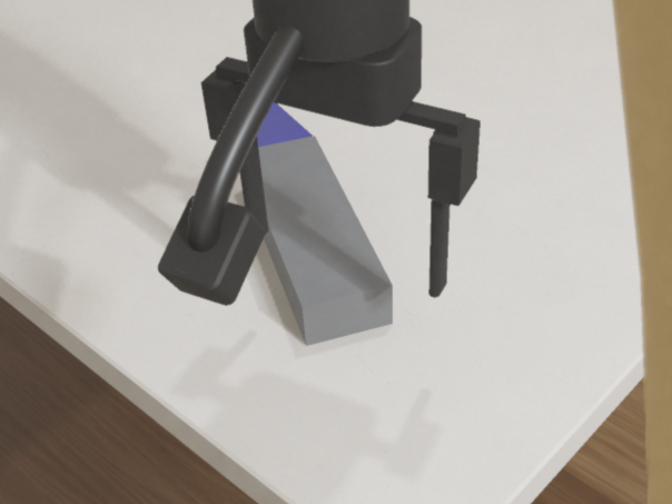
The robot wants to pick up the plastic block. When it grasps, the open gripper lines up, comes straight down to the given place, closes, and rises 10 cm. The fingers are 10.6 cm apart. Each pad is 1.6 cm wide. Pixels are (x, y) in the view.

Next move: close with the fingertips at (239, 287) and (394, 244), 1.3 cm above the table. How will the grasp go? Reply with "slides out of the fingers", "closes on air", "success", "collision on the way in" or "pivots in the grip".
success
